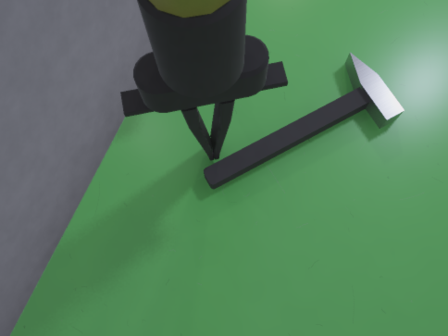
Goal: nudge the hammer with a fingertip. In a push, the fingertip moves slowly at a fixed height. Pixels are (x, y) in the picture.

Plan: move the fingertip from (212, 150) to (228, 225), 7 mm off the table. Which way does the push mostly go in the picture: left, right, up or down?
down

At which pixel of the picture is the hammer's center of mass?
(362, 99)

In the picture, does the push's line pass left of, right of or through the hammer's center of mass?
Left of it

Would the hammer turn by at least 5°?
Yes
